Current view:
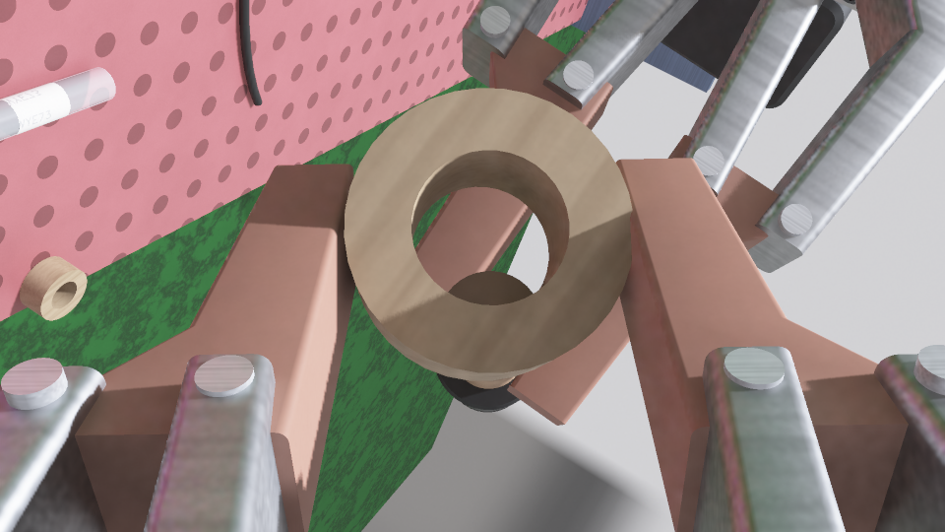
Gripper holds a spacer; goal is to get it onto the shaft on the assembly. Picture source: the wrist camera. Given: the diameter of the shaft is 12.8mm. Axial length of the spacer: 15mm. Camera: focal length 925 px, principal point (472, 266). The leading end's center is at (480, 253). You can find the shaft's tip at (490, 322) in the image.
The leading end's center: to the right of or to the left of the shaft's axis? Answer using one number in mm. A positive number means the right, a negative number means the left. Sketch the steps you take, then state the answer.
Leading end at (480, 253), shaft at (490, 322)
Gap along the axis ≈ 1.4 mm
Pushed straight on, it lands at (480, 255)
Its miss has a component of 9.6 px to the left
Scale that way ≈ 8.15 px/mm
Offset = 9.6 / 8.15 = 1.2 mm
Final answer: -1.2
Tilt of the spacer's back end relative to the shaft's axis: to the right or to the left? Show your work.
Leading end at (480, 253)
10 mm back along its center line: (486, 236)
If it were straight, that would be at (479, 238)
The difference has a component of 7.1 px to the right
At about 8.98 px/mm, that's 7.1 / 8.98 = 0.8 mm
Its back end leans asin(0.8 / 10) = 5° that way, so its leading end points to the left
Final answer: Right
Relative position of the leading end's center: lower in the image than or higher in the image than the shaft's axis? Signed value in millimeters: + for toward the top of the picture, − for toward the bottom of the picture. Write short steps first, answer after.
Leading end at (480, 253), shaft at (490, 322)
Gap along the axis ≈ 1.4 mm
Pushed straight on, it lands at (480, 255)
Its miss has a component of 67.3 px toward the top of the picture
Scale that way ≈ 8.08 px/mm
Offset = 67.3 / 8.08 = 8.3 mm
Final answer: 8.3
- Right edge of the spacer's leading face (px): (605, 255)
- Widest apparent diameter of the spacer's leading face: 253 px
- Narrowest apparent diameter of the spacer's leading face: 246 px
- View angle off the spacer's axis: 12°
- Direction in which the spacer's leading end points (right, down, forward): [-0.07, 0.18, 0.98]
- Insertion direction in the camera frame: [0.01, 0.16, 0.99]
